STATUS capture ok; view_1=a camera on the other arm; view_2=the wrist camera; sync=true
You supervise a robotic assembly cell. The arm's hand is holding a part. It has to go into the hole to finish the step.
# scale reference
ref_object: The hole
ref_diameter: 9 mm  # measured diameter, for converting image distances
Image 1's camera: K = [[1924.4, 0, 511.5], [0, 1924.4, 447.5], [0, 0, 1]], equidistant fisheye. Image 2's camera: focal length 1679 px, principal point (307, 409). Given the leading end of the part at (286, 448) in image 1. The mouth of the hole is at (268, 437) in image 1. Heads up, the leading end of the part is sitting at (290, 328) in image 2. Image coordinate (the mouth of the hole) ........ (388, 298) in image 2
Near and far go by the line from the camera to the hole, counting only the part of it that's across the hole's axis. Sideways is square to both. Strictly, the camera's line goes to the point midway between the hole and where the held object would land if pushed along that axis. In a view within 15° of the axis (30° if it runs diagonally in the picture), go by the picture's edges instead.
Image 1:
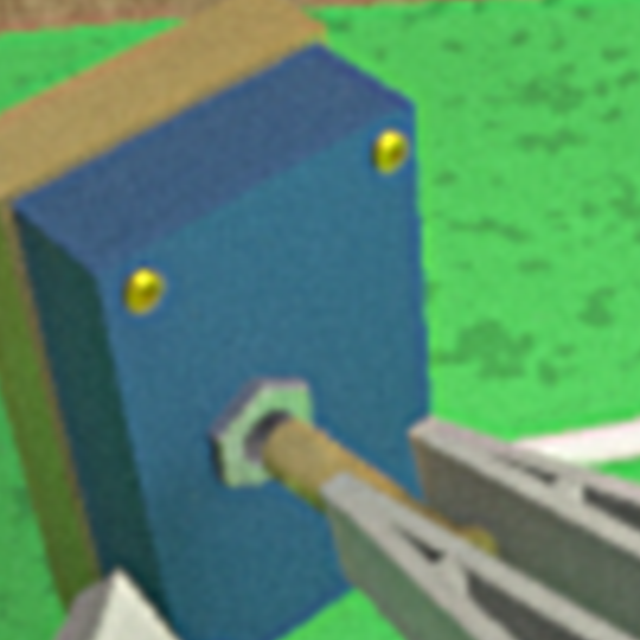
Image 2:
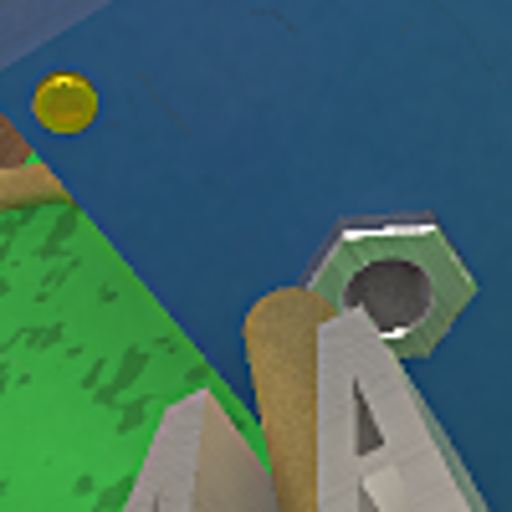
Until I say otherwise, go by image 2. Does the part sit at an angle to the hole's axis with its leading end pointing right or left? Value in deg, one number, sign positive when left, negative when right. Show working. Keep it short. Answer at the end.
Leading end at (290, 328)
10 mm back along its center line: (306, 391)
If it were straight, that would be at (305, 397)
The difference has a component of 2.4 px right
At about 11.77 px/mm, that's 2.4 / 11.77 = 0.2 mm
Its back end leans asin(0.2 / 10) = 1° that way, so its leading end points left
So: 1

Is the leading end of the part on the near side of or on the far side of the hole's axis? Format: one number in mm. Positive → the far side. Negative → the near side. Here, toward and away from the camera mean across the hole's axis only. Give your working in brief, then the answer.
Image 2: leading end at (290, 328), hole at (388, 298)
Image 1: leading end at (286, 448), hole at (268, 437)
Let g be the gap along the axis, d the offset away from image 2's camera, and s the offset to the right in image 2
s ≈ -9.6 mm
In image 2 it looks 0.1 mm out along the axis: 0.6 g + 0.8 d + 0.04 s = 0.1
In image 1 it looks -0.4 mm across the axis (down is positive): 0.72 d - 0.69 s = -0.4
Solving: g = 13.8 mm, d = -9.8 mm
So: -9.8

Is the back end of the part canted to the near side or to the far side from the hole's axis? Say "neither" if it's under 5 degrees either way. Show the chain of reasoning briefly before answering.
Leading end at (290, 328)
10 mm back along its center line: (306, 391)
If it were straight, that would be at (305, 397)
The difference has a component of 5.7 px to the near side
At about 9.13 px/mm, that's 5.7 / 9.13 = 0.6 mm
Its back end leans asin(0.6 / 10) = 3° that way, so its leading end points to the far side
So: neither

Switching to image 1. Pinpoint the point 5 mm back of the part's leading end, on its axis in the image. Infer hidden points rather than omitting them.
(311, 465)

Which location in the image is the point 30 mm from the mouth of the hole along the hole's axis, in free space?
(407, 552)

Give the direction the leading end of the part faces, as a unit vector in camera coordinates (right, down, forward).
[-0.71, -0.46, 0.54]

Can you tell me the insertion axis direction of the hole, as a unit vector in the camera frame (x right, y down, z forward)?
[-0.68, -0.51, 0.52]

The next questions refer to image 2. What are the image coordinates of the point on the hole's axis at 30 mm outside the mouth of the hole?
(447, 499)

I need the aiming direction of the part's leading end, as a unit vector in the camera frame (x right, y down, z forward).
[-0.14, -0.57, 0.81]

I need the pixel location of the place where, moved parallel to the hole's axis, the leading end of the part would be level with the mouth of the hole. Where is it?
(272, 243)

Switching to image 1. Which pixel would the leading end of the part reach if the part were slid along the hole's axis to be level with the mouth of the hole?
(224, 395)
